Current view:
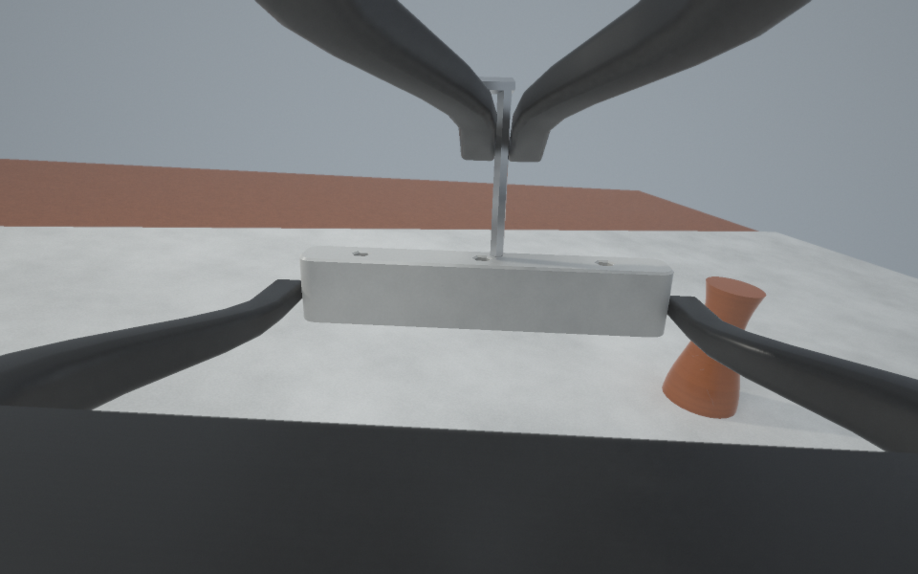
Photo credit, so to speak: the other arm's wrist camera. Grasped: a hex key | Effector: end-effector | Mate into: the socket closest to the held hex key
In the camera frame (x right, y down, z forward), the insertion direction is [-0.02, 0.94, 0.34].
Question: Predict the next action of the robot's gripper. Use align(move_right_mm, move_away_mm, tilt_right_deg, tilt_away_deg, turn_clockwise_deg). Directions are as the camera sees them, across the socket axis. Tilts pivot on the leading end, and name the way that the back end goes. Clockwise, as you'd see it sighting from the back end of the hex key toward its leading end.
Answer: align(-3.4, -0.3, 0, 0, 23)
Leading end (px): (496, 255)
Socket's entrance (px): (482, 258)
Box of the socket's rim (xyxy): [474, 255, 490, 260]
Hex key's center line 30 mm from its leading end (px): (503, 123)
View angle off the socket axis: 73 deg
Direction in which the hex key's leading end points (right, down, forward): [-0.02, 0.94, 0.34]
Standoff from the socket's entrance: 0.8 mm
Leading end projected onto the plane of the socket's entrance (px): (496, 258)
